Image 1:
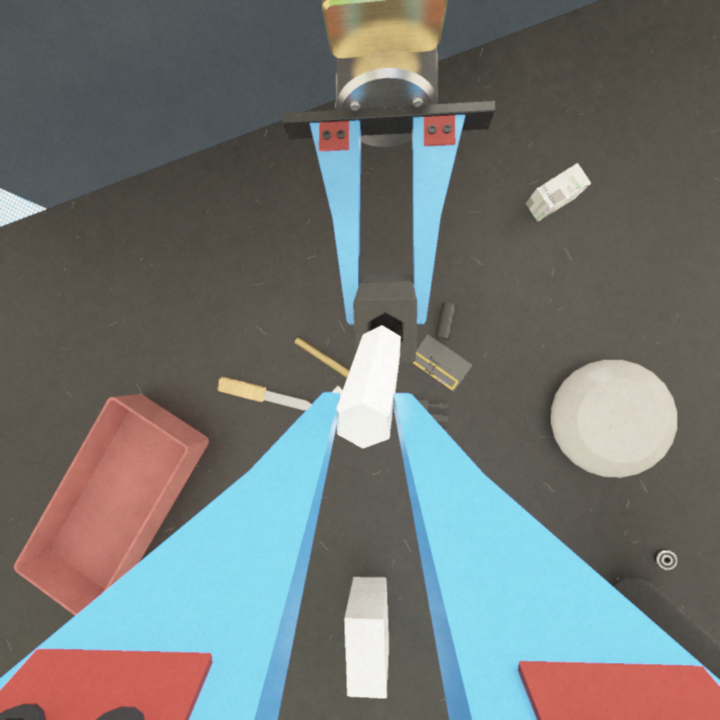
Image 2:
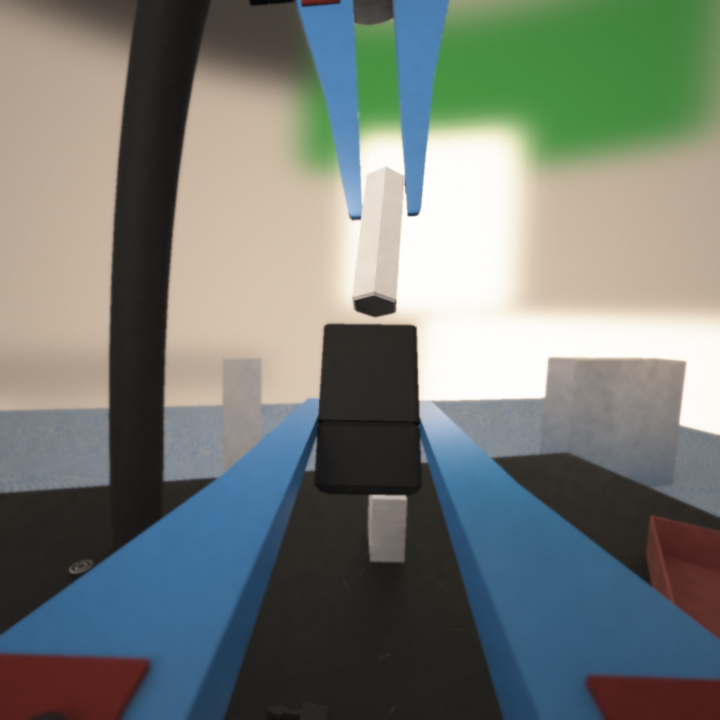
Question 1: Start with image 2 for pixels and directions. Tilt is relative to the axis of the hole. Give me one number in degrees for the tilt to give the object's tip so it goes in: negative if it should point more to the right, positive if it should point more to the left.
-4°

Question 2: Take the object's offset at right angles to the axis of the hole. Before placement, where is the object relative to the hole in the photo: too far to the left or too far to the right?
It's too far to the right.

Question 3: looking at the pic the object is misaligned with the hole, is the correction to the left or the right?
to the left
